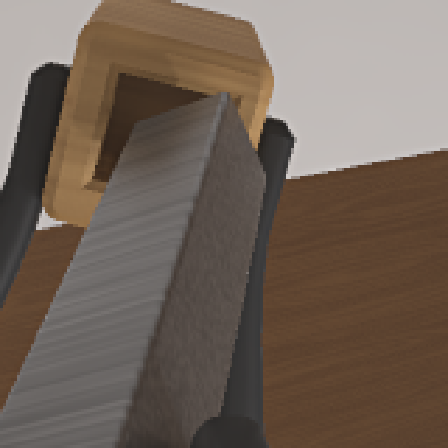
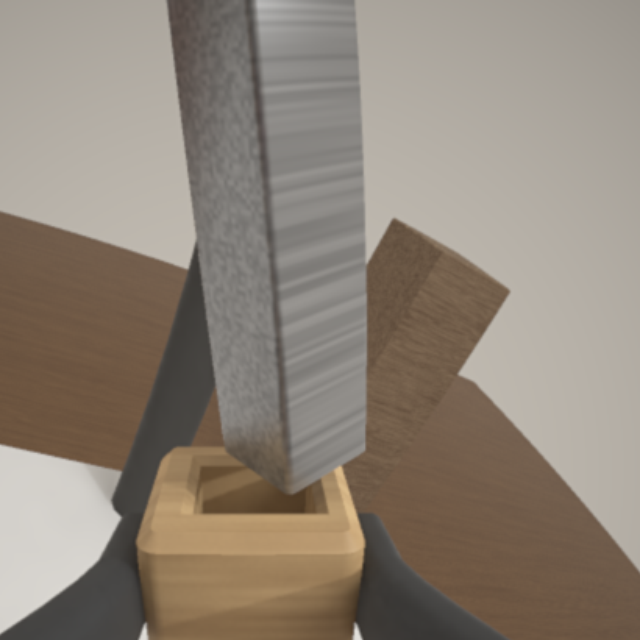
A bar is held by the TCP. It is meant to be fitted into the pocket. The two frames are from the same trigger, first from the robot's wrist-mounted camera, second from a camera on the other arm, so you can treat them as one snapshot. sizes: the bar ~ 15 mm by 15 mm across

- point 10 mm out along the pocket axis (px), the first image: (158, 159)
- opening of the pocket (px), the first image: (160, 142)
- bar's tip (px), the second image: (294, 449)
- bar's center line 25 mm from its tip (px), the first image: (173, 237)
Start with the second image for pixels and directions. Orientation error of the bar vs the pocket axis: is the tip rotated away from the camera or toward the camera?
away
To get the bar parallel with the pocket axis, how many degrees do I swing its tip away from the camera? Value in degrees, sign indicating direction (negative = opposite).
-12
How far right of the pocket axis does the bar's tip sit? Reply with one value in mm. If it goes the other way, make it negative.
5.7
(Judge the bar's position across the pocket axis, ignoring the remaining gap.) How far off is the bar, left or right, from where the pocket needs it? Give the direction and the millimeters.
5.7 mm right
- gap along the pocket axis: 4.7 mm
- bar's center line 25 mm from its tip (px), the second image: (283, 283)
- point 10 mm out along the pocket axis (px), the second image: (254, 416)
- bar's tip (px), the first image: (200, 152)
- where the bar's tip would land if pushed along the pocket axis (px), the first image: (200, 144)
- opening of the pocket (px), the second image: (254, 481)
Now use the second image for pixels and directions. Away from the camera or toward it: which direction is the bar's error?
Away from the camera.
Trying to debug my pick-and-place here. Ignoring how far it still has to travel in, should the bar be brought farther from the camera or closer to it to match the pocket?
Closer
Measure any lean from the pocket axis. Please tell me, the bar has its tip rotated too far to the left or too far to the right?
Too far to the right.
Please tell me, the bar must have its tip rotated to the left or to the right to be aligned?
To the left.
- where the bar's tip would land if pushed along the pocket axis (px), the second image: (293, 478)
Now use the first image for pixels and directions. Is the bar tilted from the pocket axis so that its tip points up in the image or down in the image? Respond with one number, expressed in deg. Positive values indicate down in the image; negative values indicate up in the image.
-11
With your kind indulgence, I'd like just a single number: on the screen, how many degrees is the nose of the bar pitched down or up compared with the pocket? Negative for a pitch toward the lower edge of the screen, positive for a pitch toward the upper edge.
+11°
